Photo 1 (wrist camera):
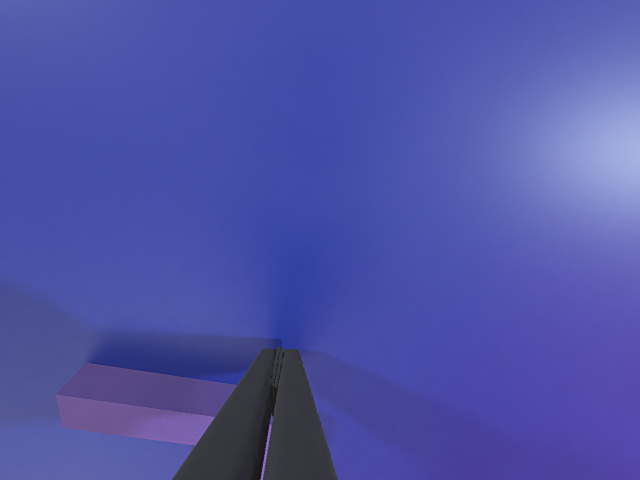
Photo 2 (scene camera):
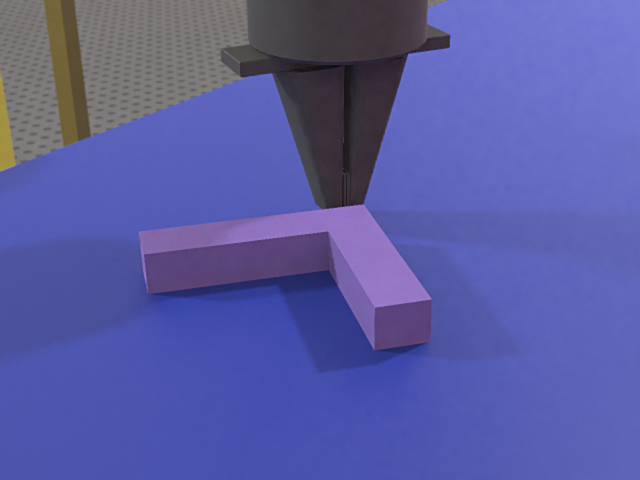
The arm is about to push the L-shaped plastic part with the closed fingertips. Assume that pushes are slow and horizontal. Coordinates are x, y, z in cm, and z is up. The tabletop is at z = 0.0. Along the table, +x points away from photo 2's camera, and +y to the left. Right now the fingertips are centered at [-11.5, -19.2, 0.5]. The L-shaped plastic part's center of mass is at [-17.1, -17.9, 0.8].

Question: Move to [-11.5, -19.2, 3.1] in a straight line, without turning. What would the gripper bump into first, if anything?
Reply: Nothing

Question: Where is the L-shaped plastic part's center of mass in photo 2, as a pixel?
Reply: [304, 261]
